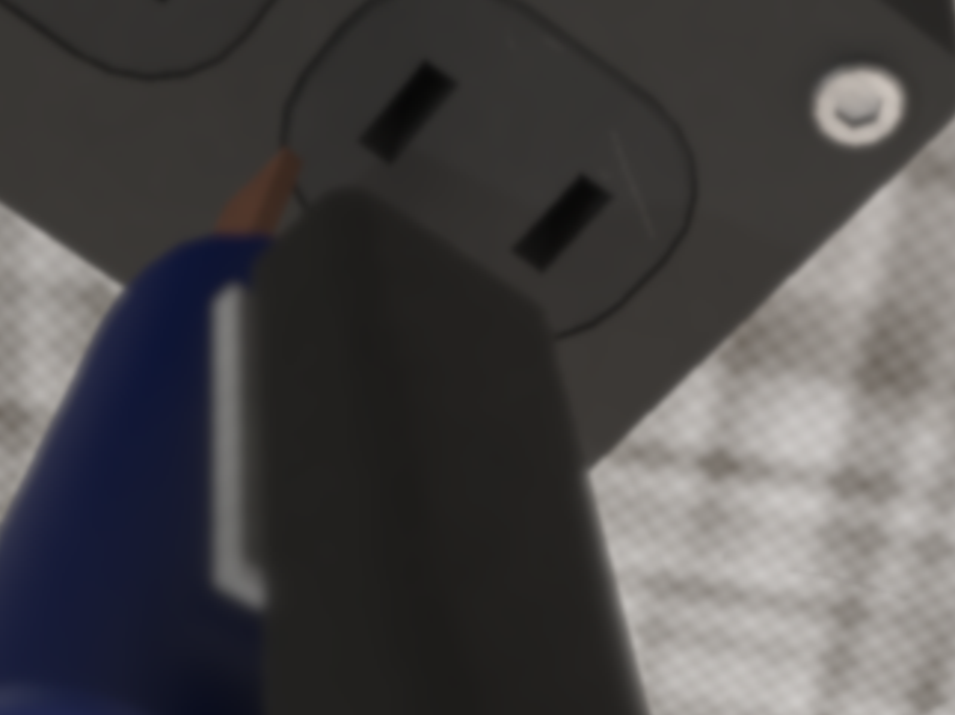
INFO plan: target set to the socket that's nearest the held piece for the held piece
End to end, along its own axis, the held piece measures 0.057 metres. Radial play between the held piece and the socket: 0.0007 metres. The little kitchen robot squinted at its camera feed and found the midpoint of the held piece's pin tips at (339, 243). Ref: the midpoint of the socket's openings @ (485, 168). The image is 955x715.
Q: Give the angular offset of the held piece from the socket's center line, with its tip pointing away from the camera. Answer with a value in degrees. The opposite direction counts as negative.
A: -2

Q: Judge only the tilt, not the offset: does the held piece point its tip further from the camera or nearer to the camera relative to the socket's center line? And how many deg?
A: Nearer, 2°

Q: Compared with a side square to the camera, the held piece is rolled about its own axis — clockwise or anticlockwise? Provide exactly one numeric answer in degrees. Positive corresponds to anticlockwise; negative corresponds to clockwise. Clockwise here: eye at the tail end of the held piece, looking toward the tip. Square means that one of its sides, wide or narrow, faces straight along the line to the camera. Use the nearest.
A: -24

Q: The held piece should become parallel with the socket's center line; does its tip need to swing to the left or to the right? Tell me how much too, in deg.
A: Left, 1°

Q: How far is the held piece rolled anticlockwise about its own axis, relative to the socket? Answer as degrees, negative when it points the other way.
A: -6

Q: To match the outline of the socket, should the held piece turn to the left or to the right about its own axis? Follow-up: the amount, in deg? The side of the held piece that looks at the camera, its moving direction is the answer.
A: Left, 6°

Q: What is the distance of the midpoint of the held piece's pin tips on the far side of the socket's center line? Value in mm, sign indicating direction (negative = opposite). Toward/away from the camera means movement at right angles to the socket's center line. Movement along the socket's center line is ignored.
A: 5
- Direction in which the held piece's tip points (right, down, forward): [0.23, -0.59, 0.78]
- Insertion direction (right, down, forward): [0.20, -0.56, 0.80]
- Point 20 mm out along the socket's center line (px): (448, 326)
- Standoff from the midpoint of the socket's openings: 6 mm
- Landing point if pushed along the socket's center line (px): (354, 197)
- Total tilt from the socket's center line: 2°
